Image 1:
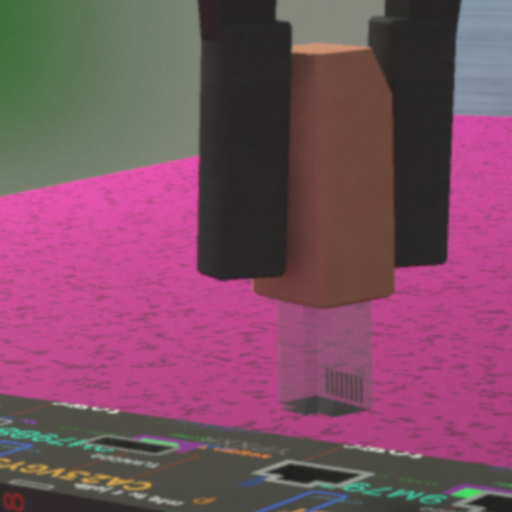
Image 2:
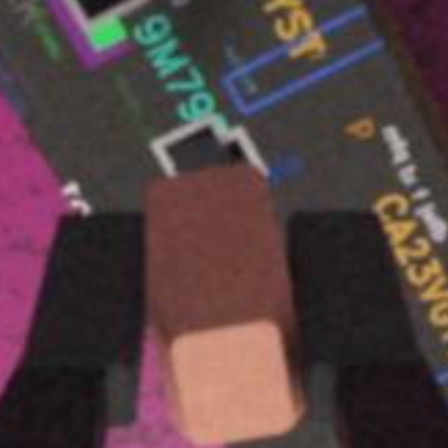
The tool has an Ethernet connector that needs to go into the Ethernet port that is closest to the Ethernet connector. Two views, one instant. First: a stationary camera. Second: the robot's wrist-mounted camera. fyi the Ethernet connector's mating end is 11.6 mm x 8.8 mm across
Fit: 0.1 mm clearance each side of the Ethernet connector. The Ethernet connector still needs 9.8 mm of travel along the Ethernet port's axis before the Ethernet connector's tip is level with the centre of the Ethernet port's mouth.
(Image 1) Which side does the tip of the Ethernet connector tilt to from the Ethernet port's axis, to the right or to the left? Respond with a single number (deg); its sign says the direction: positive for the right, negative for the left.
1

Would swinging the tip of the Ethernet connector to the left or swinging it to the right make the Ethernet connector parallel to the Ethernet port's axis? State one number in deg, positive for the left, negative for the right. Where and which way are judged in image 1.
1

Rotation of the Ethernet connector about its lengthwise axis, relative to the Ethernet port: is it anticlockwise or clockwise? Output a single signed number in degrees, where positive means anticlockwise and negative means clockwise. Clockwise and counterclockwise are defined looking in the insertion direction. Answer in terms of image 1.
-18

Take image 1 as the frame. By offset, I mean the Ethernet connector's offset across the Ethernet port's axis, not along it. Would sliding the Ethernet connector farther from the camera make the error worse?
No

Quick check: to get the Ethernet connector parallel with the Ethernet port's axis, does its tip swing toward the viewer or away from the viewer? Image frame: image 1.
Toward

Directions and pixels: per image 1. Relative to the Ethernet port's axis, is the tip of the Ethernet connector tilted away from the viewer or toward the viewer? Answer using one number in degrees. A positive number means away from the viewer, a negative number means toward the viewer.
2
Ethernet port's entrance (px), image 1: [313, 473]
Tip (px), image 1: [325, 406]
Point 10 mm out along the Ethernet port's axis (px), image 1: [313, 401]
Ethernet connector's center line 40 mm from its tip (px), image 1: [319, 105]
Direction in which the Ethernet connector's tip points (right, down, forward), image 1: [0.04, 0.98, 0.22]
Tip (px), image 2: [207, 182]
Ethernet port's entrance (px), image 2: [207, 172]
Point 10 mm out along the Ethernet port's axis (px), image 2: [208, 204]
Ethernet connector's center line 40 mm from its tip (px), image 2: [228, 344]
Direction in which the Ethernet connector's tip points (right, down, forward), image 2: [-0.04, -0.37, 0.93]
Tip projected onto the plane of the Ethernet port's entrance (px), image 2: [206, 151]
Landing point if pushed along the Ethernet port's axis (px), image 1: [325, 478]
